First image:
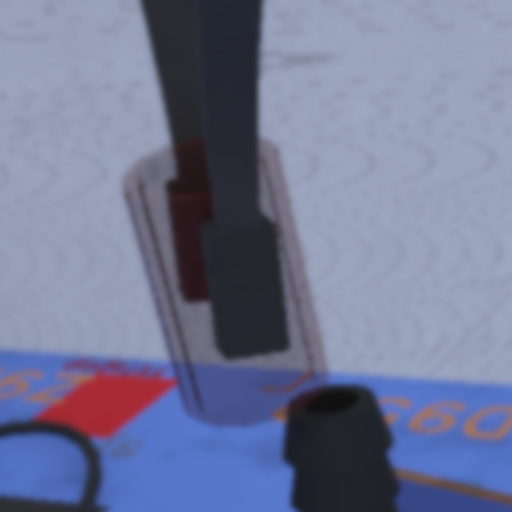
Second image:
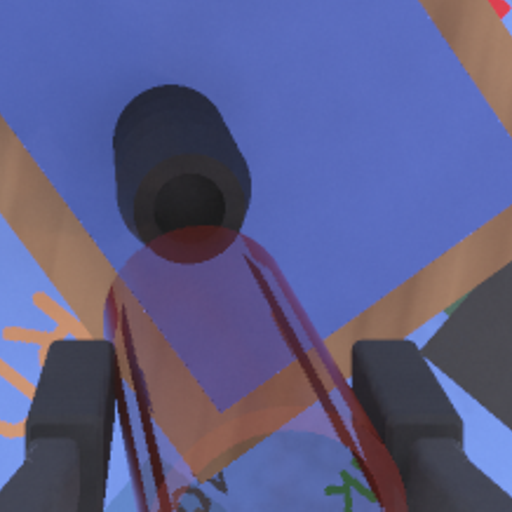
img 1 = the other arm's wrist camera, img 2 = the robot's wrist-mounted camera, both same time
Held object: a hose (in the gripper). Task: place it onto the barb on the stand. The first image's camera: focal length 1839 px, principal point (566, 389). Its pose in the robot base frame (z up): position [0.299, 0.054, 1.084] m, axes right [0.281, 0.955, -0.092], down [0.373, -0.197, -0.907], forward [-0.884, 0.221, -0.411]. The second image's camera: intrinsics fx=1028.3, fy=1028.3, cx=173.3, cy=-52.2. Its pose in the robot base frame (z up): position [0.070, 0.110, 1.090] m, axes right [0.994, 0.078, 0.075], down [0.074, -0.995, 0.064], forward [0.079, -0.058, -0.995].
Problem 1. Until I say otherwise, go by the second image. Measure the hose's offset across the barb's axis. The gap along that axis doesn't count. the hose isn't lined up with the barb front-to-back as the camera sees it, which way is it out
back, away from the camera
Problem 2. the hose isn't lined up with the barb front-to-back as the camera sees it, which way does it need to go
forward, toward the camera
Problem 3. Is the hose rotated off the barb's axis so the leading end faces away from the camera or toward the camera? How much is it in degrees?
Toward, 5.4°
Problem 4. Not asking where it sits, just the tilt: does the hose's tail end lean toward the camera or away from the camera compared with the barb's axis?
Away
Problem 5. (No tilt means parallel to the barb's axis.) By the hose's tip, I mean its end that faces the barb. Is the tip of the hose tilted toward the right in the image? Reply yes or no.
no
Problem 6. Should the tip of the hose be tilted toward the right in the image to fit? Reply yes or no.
yes
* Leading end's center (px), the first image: (256, 388)
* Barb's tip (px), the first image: (331, 401)
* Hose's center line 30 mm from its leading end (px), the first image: (201, 171)
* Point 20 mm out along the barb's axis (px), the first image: (307, 256)
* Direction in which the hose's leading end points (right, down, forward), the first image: [0.13, 0.85, 0.50]
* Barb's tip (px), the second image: (189, 208)
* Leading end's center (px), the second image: (197, 315)
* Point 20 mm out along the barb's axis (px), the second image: (211, 286)
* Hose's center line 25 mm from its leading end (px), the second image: (258, 479)
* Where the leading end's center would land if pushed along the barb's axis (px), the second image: (193, 297)
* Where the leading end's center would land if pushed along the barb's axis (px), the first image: (261, 419)
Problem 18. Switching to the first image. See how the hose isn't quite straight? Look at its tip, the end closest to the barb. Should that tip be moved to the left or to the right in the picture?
Left
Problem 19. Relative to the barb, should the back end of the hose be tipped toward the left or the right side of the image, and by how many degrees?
Toward the right side, 3.4 degrees
